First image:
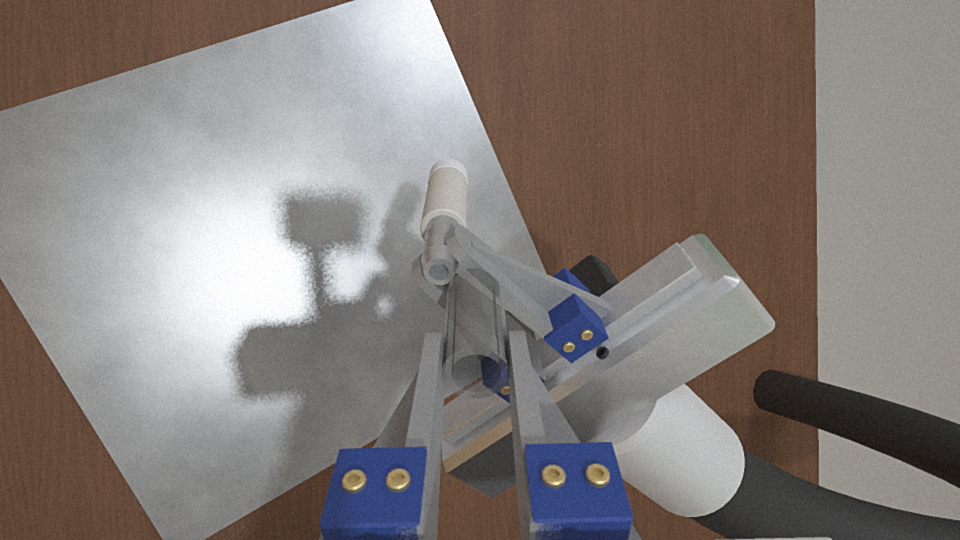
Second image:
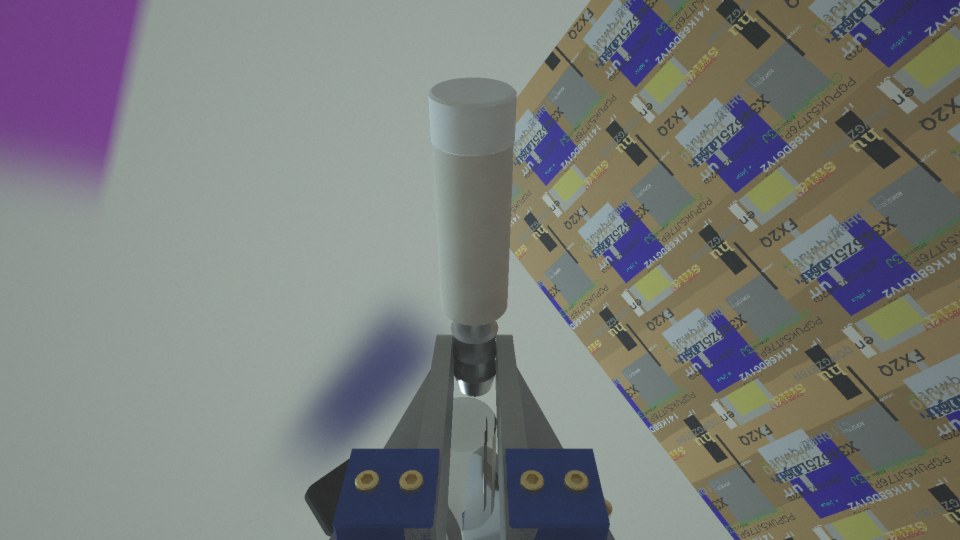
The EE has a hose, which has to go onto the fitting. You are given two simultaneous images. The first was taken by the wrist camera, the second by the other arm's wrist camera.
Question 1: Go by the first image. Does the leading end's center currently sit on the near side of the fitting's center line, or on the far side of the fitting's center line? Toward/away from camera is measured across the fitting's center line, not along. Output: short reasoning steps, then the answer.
The first image: leading end at [475, 292], fitting at [439, 272]
The second image: leading end at [463, 422], fitting at [474, 383]
Let g be the gap along the axis, d the offset away from the first image's camera, and s the offset to the right in the first image
s ≈ 12.1 mm
In the first image it looks 5.7 mm out along the axis: 0.52 g + 0.85 d - 0.06 s = 5.7
In the second image it looks -3.3 mm across the axis (right is positive): 0.71 d - 0.7 s = -3.3
Solving: g = 0.5 mm, d = 7.3 mm
Answer: far side
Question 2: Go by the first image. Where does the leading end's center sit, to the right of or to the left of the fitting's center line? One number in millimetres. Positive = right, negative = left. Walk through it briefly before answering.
Leading end at [475, 292], fitting at [439, 272]
Gap along the axis ≈ 0.2 mm
Pushed straight on, it lands at [475, 292]
Its miss has a component of 36.9 px right
Scale that way ≈ 3.05 px/mm
Offset = 36.9 / 3.05 = 12.1 mm
Answer: 12.1
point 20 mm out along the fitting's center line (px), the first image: [435, 307]
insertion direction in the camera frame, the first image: [-0.01, -0.51, 0.86]
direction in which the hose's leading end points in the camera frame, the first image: [-0.01, -0.51, 0.86]
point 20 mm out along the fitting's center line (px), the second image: [475, 426]
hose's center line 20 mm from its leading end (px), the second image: [464, 465]
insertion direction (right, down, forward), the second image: [0.00, -0.81, -0.59]
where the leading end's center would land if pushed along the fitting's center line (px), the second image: [463, 421]
